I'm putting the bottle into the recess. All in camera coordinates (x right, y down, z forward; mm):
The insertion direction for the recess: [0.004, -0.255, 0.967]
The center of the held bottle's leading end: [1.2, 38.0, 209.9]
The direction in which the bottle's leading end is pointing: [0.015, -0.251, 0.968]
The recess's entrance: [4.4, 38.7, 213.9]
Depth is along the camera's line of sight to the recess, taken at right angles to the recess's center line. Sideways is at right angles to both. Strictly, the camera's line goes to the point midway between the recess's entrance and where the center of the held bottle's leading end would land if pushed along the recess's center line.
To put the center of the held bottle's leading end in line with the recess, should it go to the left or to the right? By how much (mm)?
right, 3 mm
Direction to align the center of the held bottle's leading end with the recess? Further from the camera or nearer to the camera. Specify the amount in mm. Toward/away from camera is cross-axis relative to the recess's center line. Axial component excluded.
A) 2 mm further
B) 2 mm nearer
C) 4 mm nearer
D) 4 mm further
A
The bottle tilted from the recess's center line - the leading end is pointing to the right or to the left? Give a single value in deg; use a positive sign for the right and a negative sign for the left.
+1
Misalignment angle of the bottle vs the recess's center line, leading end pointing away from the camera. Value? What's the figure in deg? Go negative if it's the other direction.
0
